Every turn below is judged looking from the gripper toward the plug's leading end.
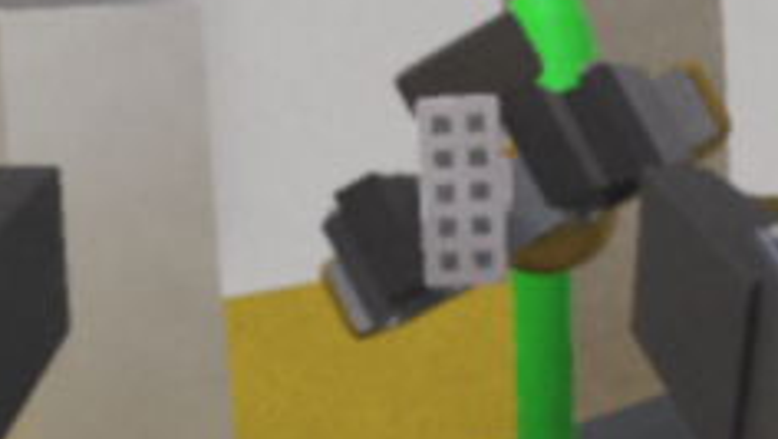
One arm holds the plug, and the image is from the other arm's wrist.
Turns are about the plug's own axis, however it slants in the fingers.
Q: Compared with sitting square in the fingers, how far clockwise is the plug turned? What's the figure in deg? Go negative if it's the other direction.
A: -26
